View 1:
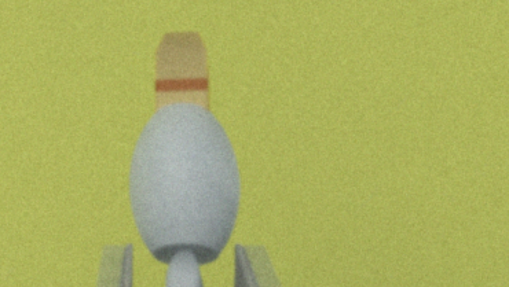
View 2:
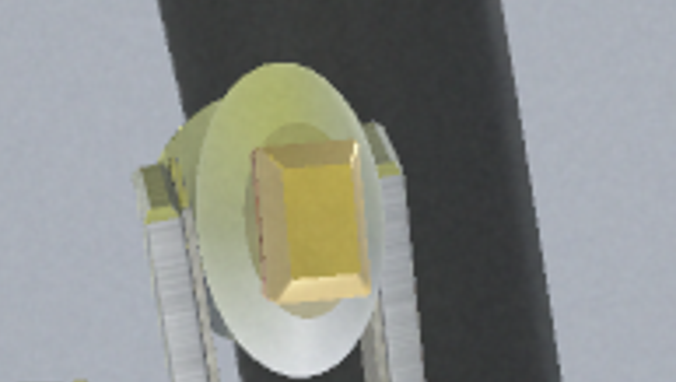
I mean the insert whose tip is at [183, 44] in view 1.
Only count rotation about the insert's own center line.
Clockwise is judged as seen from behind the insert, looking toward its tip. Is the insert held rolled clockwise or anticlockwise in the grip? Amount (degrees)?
Anticlockwise, 6 degrees
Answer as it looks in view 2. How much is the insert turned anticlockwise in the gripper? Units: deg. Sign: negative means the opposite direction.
-6
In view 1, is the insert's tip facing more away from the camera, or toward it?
Away
